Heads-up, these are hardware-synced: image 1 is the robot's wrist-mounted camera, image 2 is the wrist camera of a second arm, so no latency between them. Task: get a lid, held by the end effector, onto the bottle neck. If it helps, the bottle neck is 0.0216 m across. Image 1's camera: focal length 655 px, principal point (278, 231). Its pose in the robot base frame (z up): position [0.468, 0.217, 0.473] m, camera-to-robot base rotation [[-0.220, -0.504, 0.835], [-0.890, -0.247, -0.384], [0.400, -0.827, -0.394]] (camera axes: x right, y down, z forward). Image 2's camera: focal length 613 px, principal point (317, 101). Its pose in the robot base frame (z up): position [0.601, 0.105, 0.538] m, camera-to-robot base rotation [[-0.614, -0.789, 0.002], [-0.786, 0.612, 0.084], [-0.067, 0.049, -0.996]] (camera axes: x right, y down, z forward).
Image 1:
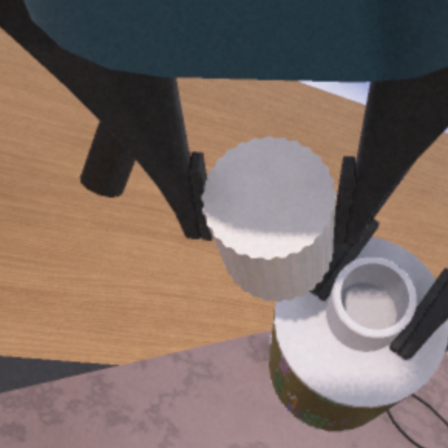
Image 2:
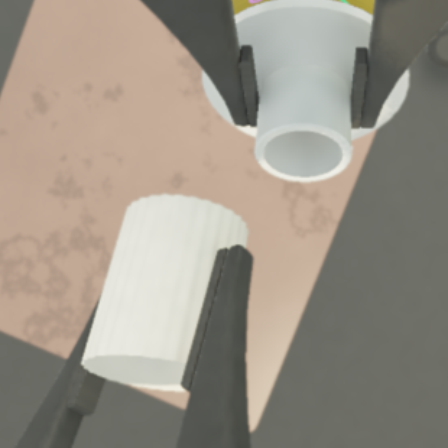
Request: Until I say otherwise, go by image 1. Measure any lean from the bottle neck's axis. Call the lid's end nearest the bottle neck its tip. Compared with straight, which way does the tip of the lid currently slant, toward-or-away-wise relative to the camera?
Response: Away from the camera
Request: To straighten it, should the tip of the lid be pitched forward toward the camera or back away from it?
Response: The tip should be pitched forward toward the camera.
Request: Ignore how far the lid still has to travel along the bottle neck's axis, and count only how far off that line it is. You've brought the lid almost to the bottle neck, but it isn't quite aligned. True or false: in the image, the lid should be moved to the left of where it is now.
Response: False
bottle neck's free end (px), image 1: (374, 295)
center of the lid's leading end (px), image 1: (277, 248)
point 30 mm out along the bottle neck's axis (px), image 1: (399, 255)
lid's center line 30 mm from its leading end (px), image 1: (268, 197)
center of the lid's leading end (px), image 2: (187, 224)
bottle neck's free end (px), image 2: (303, 155)
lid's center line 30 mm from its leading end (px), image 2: (154, 369)
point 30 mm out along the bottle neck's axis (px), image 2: (298, 284)
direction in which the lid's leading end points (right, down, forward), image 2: [0.08, -0.80, 0.60]
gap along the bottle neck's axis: 12.6 mm
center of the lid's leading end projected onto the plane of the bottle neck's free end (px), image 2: (195, 175)
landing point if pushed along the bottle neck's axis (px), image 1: (276, 265)
